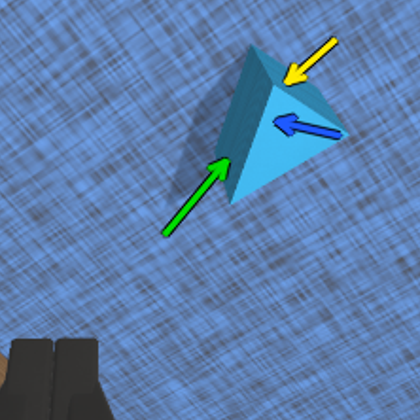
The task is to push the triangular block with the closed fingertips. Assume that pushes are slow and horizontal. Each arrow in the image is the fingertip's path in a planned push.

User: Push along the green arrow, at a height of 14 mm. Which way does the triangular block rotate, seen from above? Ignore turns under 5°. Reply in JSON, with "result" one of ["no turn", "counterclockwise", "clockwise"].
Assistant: {"result": "no turn"}
